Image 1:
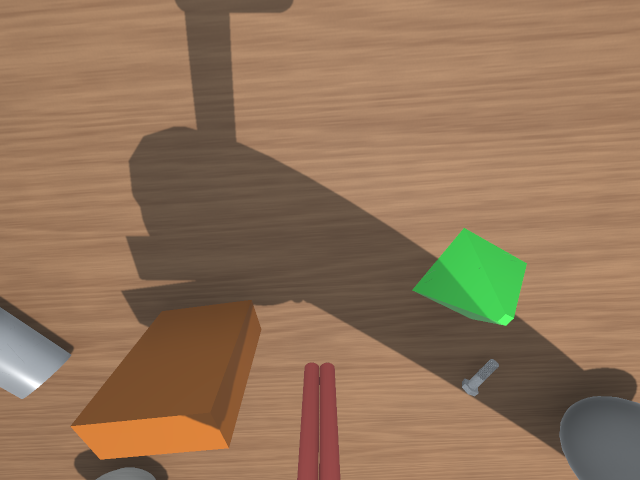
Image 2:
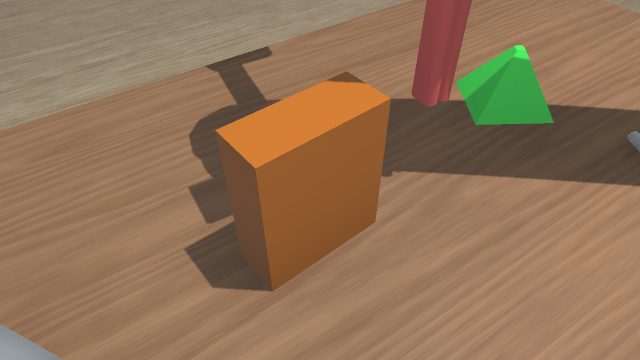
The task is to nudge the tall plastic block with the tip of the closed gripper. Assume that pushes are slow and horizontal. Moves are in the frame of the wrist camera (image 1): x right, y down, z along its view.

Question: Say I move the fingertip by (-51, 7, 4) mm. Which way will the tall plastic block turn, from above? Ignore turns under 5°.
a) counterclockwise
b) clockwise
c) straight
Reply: c
